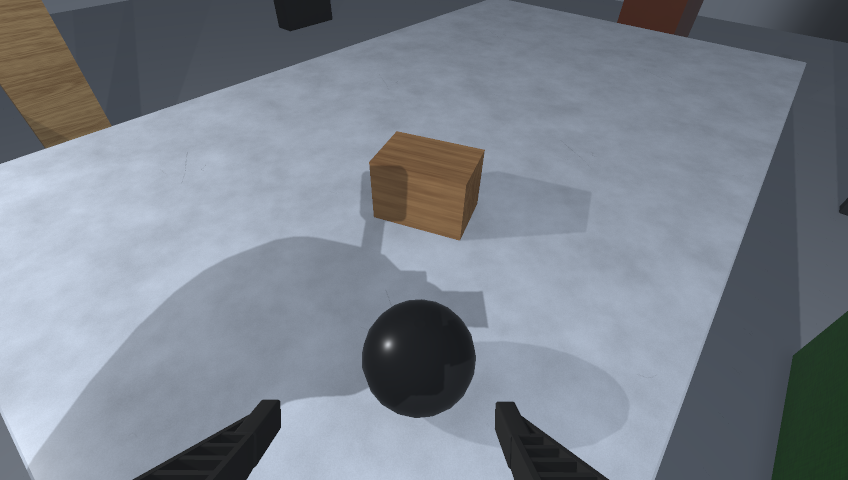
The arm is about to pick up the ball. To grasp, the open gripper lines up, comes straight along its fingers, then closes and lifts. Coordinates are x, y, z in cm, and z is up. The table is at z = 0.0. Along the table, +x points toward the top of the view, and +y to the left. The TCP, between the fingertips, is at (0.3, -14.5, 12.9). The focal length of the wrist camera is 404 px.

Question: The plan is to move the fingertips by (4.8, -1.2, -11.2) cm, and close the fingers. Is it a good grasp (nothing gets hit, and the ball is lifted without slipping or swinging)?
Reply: No.

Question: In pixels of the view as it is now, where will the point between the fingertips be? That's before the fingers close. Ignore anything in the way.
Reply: (419, 414)

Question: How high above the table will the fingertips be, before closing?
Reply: 1.8 cm

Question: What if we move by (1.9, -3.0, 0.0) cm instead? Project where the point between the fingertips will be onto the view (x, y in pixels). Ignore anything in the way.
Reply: (467, 367)
